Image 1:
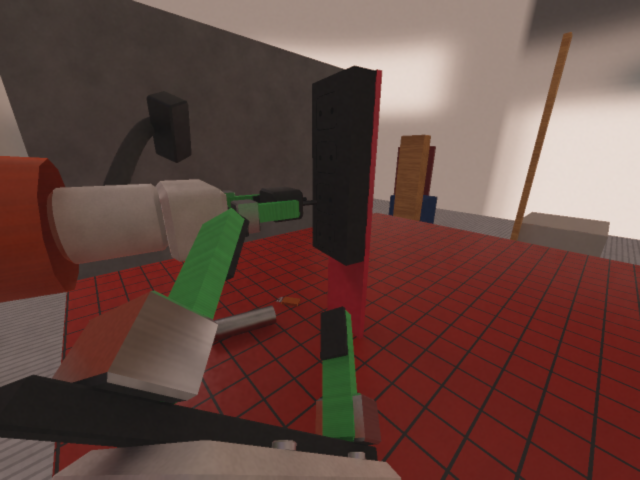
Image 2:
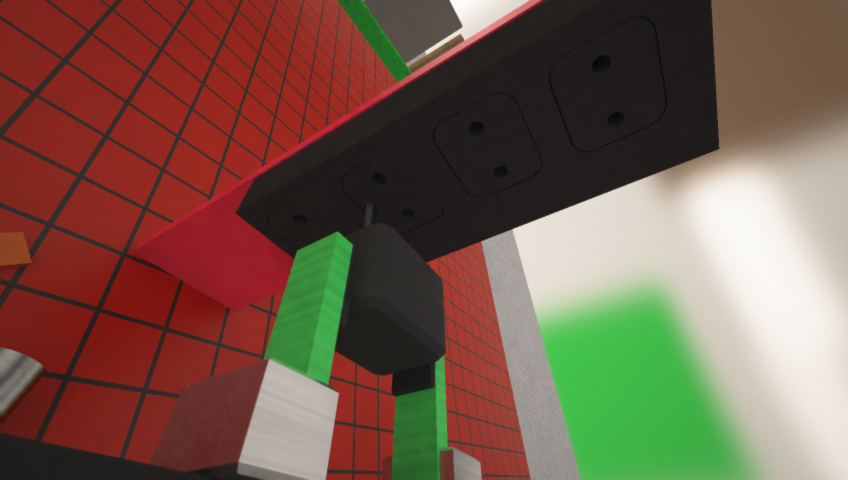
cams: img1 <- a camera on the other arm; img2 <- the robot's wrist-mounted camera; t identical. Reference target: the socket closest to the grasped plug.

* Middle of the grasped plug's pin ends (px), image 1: (310, 200)
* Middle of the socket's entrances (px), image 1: (325, 198)
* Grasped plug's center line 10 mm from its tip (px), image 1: (301, 201)
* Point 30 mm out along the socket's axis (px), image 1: (297, 201)
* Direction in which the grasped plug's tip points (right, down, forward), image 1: [0.83, -0.17, 0.52]
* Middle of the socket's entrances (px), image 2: (394, 197)
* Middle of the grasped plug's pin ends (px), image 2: (388, 225)
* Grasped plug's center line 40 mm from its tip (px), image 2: (378, 331)
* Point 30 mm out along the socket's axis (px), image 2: (387, 258)
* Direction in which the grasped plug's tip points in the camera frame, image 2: [0.00, -0.73, 0.68]
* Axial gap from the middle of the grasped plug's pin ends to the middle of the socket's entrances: 15.3 mm
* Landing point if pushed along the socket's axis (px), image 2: (391, 196)
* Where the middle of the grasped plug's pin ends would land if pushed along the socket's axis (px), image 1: (324, 199)
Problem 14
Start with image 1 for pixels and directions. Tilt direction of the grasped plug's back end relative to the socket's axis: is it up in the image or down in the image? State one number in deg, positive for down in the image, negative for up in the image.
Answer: 0
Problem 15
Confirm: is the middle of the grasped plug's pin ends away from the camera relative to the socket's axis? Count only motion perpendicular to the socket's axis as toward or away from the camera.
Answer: Yes
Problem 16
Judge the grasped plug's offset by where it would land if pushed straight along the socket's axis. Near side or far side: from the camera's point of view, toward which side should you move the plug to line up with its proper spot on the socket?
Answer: Near side
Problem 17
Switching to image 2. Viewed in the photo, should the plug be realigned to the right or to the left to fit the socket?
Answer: Right
